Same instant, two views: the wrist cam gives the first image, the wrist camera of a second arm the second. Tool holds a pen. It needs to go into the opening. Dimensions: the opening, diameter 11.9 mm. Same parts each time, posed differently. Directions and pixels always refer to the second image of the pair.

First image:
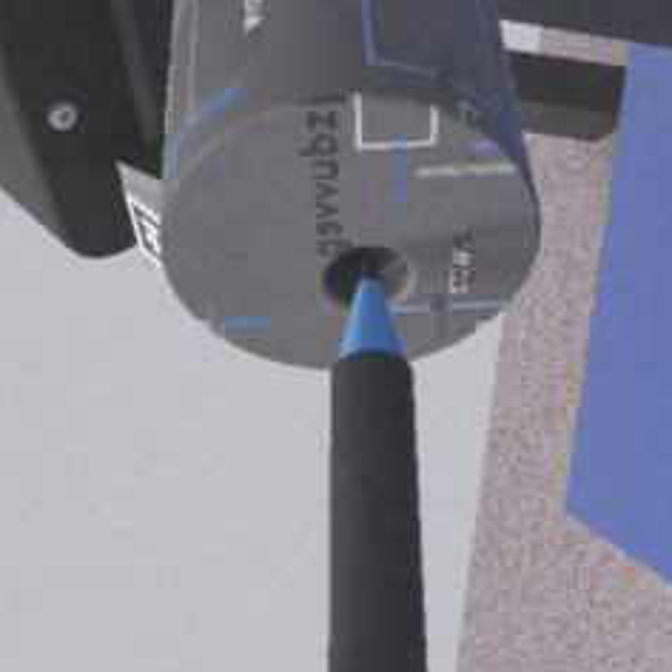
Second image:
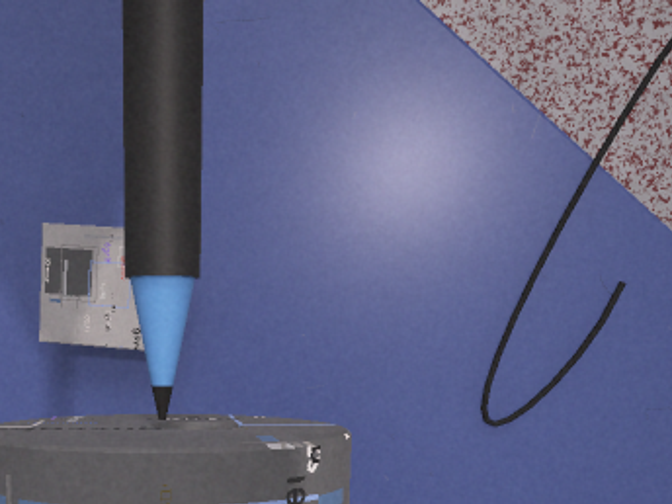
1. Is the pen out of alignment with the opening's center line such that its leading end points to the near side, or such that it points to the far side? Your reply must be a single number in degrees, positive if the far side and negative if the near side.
3

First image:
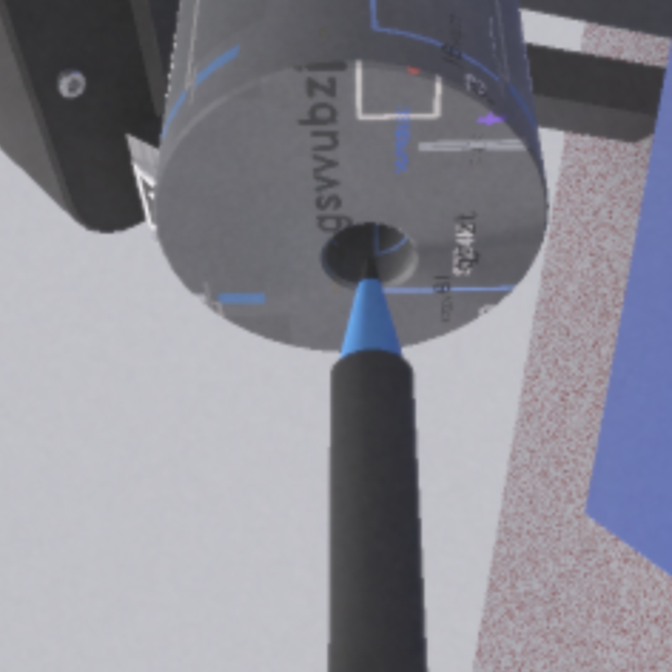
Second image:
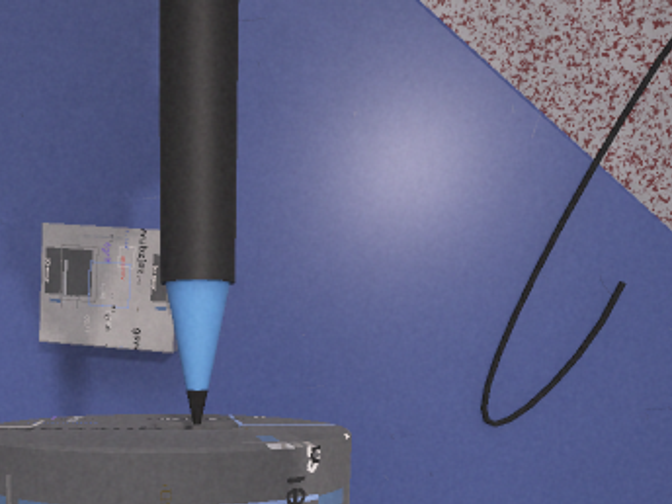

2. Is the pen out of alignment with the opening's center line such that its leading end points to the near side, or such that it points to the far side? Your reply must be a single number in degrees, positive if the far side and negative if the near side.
0

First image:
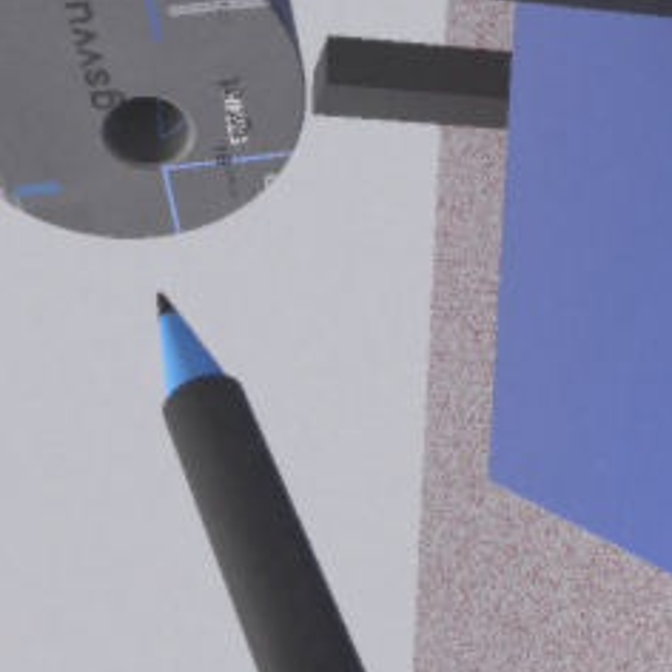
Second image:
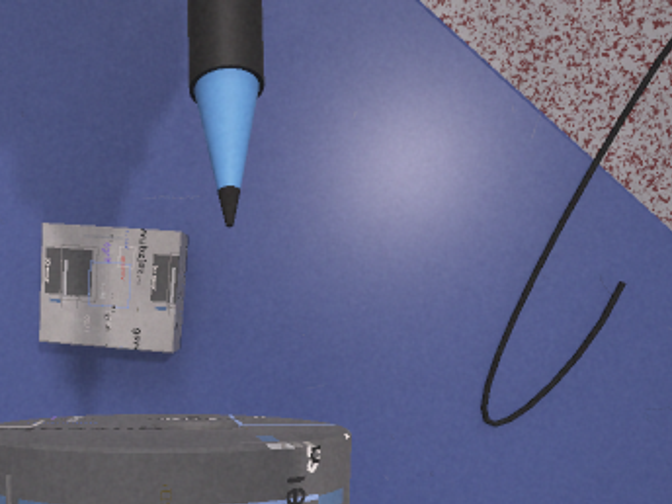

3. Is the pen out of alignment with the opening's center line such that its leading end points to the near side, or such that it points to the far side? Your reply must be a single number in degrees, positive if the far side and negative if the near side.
-13

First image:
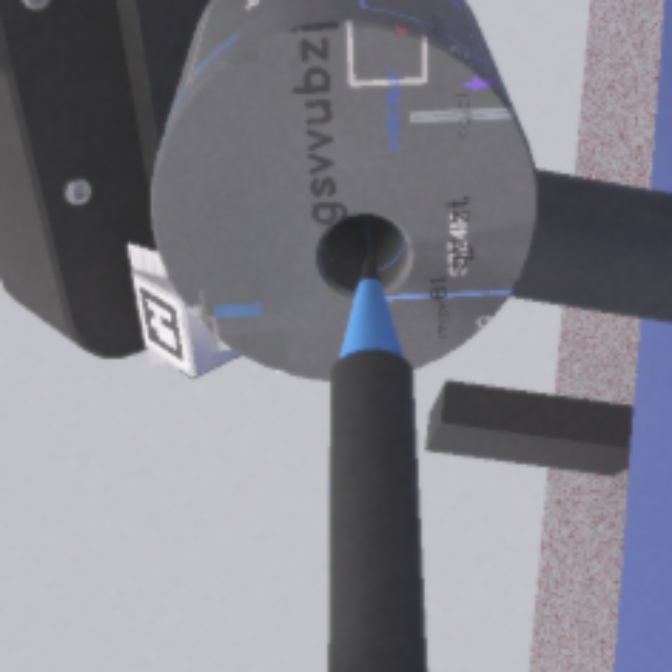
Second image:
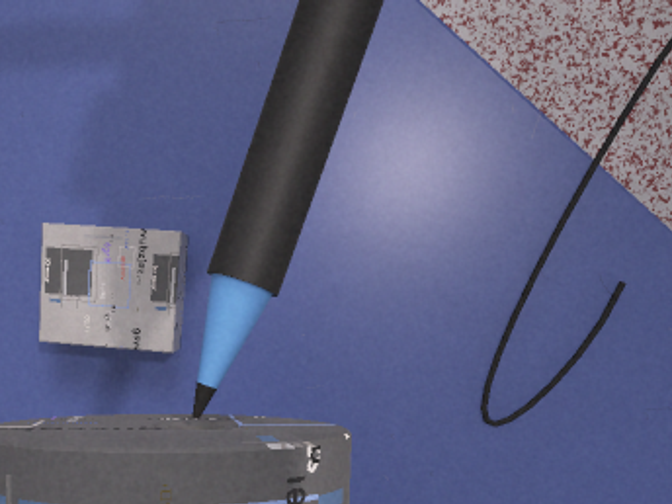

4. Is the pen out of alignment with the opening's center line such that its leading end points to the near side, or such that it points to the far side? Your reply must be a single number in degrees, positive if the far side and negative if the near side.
1
